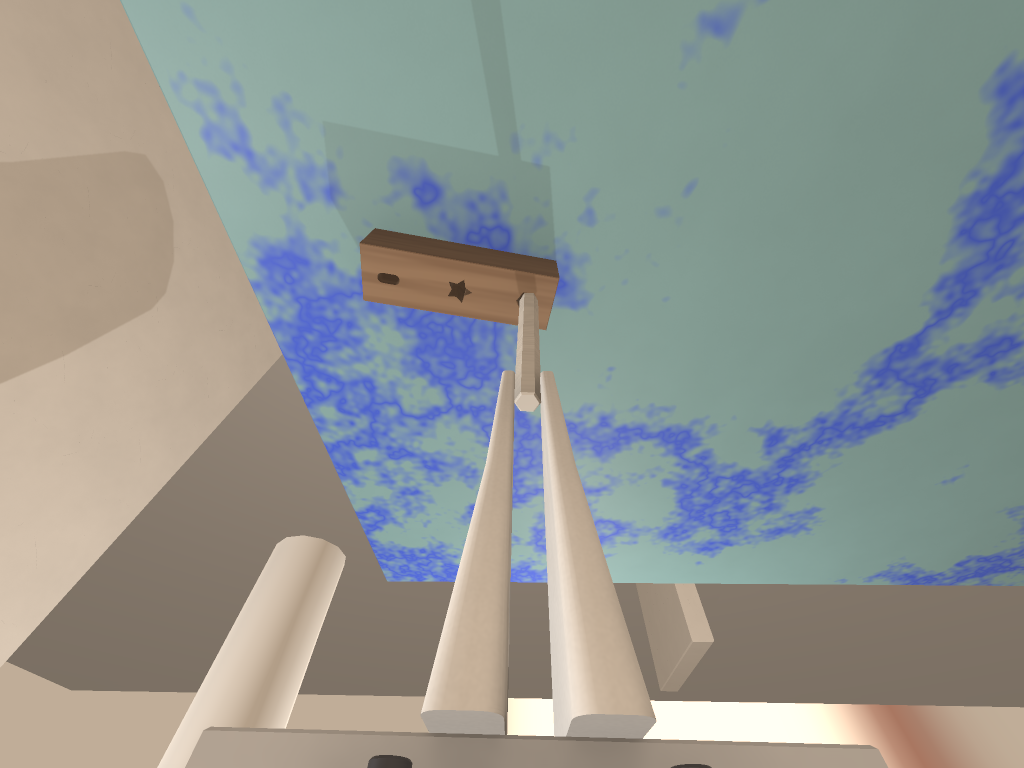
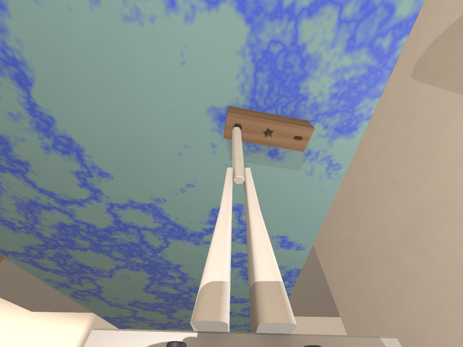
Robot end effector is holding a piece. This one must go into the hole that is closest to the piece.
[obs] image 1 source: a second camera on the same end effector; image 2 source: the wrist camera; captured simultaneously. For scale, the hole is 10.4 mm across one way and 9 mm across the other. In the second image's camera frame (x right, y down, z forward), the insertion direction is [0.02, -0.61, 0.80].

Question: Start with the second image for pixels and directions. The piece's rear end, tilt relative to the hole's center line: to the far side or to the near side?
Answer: far side

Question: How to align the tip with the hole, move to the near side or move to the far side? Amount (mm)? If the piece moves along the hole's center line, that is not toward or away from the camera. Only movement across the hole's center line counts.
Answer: near side, 2 mm

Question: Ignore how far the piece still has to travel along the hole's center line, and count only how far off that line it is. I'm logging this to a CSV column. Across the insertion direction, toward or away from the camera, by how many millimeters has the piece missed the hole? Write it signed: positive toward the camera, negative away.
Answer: -2

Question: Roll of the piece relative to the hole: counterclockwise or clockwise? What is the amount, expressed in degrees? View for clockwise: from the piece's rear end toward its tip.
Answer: counterclockwise, 10°
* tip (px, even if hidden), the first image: (528, 300)
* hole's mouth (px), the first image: (527, 302)
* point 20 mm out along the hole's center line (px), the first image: (527, 321)
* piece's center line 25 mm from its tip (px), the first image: (528, 323)
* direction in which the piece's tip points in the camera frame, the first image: [0.04, -0.58, 0.81]
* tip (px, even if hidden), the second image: (236, 130)
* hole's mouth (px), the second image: (237, 127)
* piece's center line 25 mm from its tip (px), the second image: (237, 141)
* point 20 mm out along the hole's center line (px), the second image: (237, 136)
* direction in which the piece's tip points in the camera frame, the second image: [0.00, -0.63, 0.78]
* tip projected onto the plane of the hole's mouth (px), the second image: (236, 129)
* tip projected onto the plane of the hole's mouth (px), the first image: (528, 298)
